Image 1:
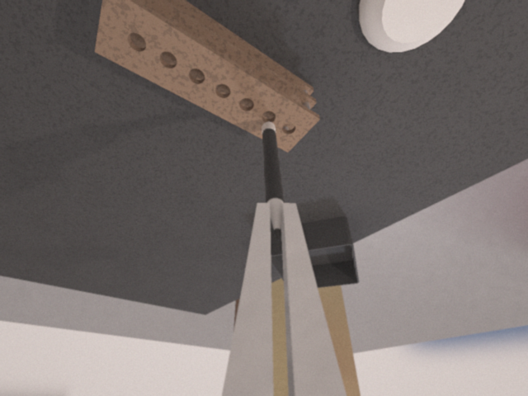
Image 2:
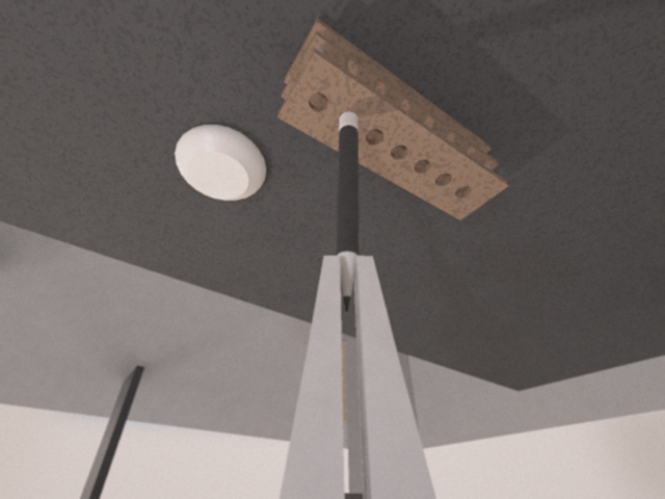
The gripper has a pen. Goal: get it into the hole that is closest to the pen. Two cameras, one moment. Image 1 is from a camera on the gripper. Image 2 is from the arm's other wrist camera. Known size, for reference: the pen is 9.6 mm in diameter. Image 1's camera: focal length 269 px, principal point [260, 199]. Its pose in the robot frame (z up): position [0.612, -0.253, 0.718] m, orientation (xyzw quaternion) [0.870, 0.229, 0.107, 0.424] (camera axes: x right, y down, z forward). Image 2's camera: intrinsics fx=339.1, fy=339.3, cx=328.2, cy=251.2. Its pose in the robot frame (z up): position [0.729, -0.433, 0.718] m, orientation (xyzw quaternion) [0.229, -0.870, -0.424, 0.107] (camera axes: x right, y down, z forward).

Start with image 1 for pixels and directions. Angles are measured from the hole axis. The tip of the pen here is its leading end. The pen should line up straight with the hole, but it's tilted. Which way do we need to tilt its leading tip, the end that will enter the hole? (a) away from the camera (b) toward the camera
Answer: b
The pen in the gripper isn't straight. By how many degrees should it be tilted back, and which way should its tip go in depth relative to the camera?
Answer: 9°, tip toward the camera
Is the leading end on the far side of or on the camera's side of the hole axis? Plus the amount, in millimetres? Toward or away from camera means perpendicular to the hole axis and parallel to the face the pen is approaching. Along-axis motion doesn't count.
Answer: far side, 4.5 mm
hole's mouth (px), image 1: [268, 117]
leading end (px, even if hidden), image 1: [268, 127]
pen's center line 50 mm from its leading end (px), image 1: [272, 168]
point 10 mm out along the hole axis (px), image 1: [268, 125]
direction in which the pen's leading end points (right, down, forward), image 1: [-0.02, -0.68, 0.73]
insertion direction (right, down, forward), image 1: [0.01, -0.79, 0.62]
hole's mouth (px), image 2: [347, 120]
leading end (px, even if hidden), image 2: [348, 118]
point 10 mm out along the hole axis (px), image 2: [348, 131]
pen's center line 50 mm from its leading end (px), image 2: [347, 196]
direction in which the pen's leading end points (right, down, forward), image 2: [0.04, -0.87, 0.49]
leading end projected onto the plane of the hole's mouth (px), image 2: [348, 112]
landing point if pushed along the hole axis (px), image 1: [268, 122]
